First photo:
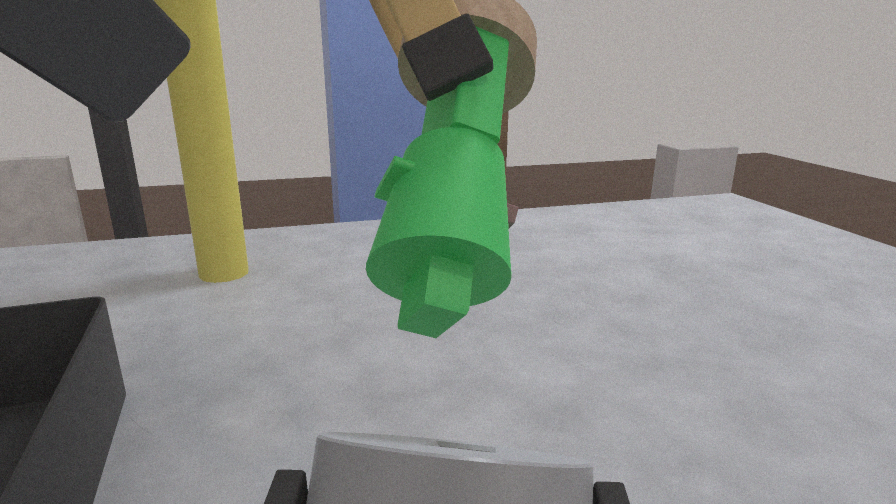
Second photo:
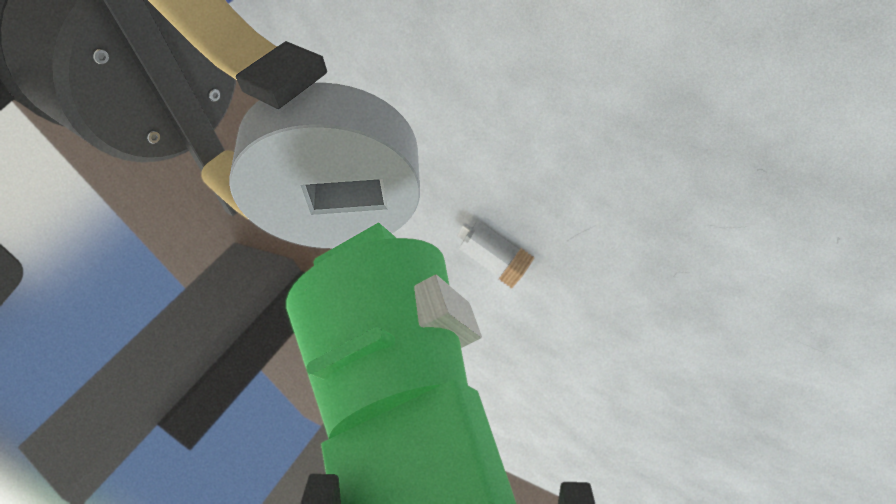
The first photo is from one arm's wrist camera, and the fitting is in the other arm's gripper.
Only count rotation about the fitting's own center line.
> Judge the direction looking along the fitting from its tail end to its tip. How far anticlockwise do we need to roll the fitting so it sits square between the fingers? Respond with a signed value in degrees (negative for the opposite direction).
-27
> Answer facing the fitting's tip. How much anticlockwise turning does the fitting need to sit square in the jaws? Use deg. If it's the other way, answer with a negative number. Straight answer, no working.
+27
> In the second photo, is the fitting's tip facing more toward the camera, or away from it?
Away
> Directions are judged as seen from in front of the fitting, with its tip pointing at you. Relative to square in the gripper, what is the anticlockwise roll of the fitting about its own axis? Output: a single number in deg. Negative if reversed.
-27
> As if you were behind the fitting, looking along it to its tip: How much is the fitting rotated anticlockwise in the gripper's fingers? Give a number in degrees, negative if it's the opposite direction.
+27
